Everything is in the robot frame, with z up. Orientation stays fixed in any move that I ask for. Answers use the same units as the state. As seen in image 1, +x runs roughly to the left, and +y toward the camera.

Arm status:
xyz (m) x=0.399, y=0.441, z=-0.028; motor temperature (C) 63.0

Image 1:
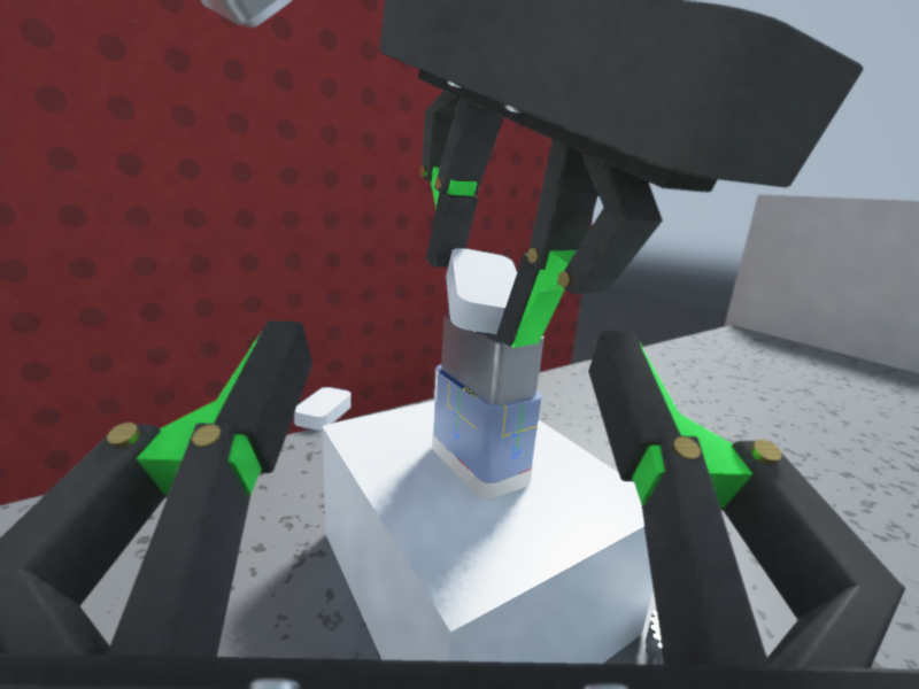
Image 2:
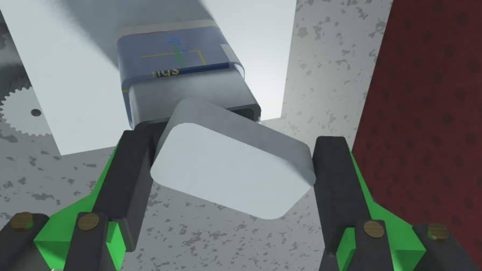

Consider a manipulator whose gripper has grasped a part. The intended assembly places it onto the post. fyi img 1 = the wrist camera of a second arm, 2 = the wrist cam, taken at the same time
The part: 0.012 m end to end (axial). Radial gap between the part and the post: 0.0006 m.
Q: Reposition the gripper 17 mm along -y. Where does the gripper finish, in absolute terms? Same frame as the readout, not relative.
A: x=0.399, y=0.424, z=-0.028
